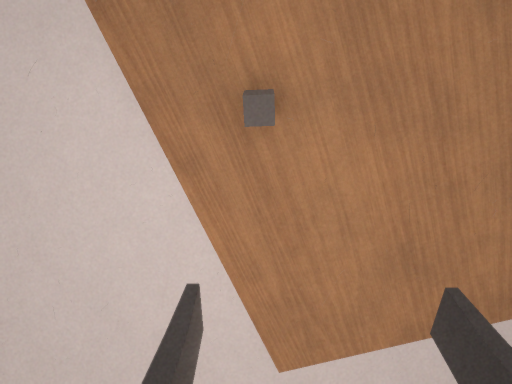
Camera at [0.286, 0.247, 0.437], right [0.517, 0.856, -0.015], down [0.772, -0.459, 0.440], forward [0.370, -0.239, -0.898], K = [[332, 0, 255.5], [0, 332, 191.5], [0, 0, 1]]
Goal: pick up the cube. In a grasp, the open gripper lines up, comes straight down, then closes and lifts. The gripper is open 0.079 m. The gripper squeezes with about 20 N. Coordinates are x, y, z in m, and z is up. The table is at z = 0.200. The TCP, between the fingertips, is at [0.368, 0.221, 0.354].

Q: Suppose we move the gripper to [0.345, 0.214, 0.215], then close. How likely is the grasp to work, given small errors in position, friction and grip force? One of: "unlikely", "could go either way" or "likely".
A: unlikely

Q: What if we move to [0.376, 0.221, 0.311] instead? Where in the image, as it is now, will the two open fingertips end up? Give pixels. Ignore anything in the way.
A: [226, 246] and [396, 249]

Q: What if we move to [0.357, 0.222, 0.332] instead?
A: [195, 242] and [401, 245]
